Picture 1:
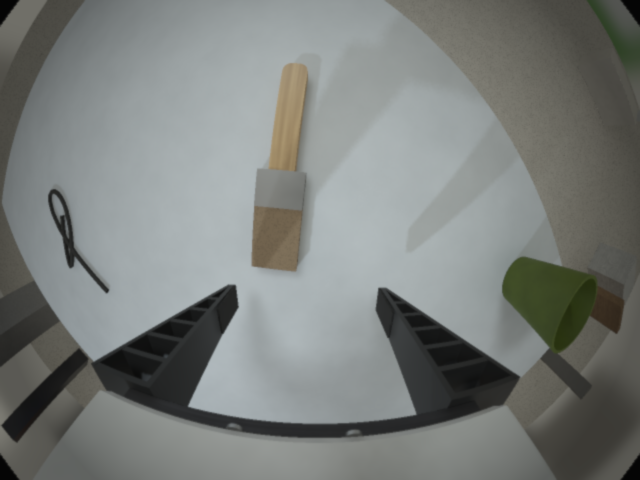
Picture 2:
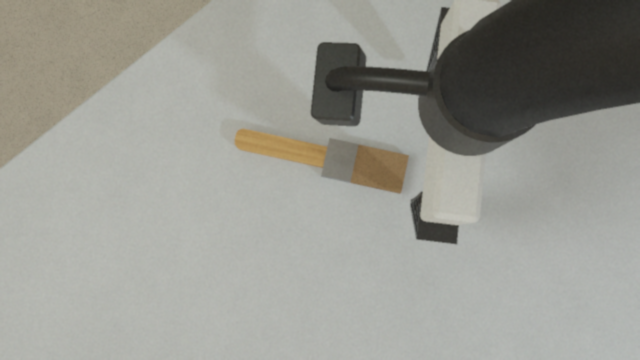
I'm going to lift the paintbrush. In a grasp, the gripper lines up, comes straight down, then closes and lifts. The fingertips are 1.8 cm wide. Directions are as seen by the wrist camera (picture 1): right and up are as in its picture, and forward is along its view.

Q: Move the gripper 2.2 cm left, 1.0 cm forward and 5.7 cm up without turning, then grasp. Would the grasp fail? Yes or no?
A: No

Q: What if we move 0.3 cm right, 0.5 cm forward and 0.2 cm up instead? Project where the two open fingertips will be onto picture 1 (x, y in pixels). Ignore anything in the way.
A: [243, 291] and [379, 294]

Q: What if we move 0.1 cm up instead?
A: [237, 294] and [376, 297]
